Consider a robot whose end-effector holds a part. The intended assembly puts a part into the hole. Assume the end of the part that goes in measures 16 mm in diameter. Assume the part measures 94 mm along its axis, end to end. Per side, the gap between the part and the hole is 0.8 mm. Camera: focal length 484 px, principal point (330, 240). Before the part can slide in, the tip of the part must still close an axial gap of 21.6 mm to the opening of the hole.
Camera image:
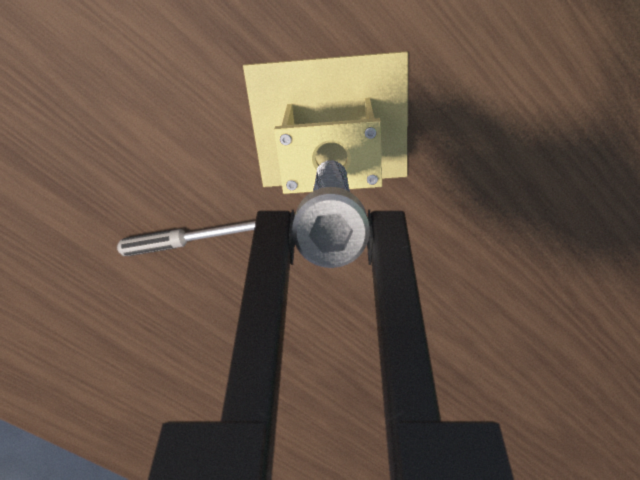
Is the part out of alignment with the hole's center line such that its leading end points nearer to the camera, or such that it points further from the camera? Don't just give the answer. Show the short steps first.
Leading end at (331, 175)
50 mm back along its center line: (331, 199)
If it were straight, that would be at (331, 225)
The difference has a component of 24.4 px nearer to the camera
At about 2.15 px/mm, that's 24.4 / 2.15 = 11.3 mm
Its rear end leans asin(11.3 / 50) = 13° that way, so its leading end points further from the camera
Answer: further
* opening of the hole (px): (331, 158)
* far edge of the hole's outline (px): (331, 173)
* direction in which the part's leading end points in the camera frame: [0.00, -0.32, 0.95]
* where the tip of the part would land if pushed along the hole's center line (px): (331, 158)
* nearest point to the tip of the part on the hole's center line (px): (331, 175)
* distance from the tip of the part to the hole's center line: 0.0 mm
